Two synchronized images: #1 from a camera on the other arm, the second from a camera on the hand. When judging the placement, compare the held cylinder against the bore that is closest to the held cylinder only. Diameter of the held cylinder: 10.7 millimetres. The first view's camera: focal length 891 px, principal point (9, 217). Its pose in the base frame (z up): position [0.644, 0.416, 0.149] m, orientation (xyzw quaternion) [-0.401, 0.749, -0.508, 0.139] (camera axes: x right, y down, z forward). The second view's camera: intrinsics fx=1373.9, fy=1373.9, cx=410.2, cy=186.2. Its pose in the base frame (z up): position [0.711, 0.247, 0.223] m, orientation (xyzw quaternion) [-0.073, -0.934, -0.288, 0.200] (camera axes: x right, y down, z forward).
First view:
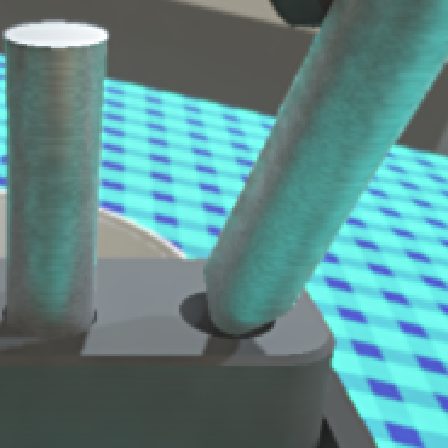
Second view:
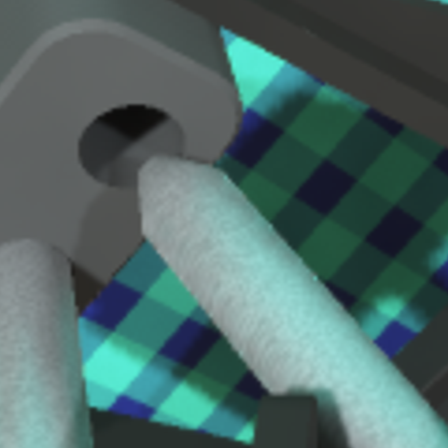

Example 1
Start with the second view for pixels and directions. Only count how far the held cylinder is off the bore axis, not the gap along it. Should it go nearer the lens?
Yes
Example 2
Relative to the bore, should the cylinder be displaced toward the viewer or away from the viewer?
Toward the viewer
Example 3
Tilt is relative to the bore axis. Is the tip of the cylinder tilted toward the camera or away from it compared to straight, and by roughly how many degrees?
Toward the camera, 5°
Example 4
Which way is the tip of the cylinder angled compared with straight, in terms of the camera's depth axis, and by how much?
Toward the camera, 5°
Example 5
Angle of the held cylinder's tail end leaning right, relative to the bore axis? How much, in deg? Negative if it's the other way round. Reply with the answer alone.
21
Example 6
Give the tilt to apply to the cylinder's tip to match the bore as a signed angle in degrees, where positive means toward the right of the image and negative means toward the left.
+21°
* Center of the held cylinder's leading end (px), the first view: (229, 318)
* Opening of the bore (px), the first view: (227, 313)
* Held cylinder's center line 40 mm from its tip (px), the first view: (390, 28)
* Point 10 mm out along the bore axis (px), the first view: (235, 240)
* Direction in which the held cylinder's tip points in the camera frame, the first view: [-0.18, 0.71, 0.68]
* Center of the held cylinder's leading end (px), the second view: (157, 171)
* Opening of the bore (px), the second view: (132, 147)
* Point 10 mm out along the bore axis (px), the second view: (143, 207)
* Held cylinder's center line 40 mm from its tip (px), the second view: (368, 423)
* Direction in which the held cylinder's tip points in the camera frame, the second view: [-0.59, -0.59, 0.55]
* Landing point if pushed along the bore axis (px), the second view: (155, 163)
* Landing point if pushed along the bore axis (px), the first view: (228, 328)
